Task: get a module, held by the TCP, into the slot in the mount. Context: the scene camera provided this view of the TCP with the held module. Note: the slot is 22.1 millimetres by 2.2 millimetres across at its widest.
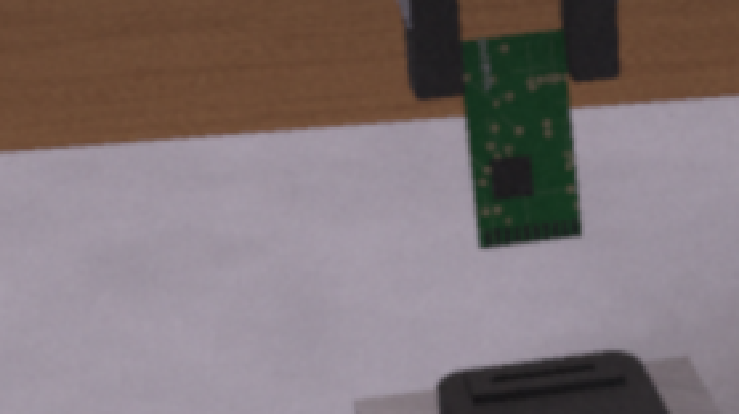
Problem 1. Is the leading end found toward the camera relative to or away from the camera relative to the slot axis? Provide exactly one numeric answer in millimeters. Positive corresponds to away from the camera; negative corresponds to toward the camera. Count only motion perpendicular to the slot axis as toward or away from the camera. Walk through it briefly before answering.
Leading end at (530, 242), slot at (543, 372)
Gap along the axis ≈ 29.5 mm
Pushed straight in, it lands at (538, 372)
Its miss has a component of 1.0 px away from the camera
Scale that way ≈ 2.12 px/mm
Offset = 1.0 / 2.12 = 0.5 mm
Final answer: 0.5

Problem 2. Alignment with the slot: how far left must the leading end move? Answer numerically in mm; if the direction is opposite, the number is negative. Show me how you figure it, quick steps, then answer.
Leading end at (530, 242), slot at (543, 372)
Gap along the axis ≈ 29.5 mm
Pushed straight in, it lands at (538, 372)
Its miss has a component of 5.2 px left
Scale that way ≈ 4.77 px/mm
Offset = 5.2 / 4.77 = 1.1 mm
Final answer: -1.1

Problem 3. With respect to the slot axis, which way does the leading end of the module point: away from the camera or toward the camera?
toward

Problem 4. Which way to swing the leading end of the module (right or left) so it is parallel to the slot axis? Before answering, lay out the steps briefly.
Leading end at (530, 242)
30 mm back along its center line: (516, 96)
If it were straight, that would be at (522, 104)
The difference has a component of 6.4 px left
At about 4.99 px/mm, that's 6.4 / 4.99 = 1.3 mm
Its back end leans asin(1.3 / 30) = 2° that way, so its leading end points right
Final answer: left

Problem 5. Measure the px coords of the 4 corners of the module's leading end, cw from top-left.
(478, 248), (581, 235), (582, 236), (480, 250)

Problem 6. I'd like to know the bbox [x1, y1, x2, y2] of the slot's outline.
[490, 363, 596, 382]

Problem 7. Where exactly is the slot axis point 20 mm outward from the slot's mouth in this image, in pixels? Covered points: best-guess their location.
(538, 285)

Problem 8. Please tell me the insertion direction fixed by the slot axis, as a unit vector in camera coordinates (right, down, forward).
[0.02, 0.84, 0.54]
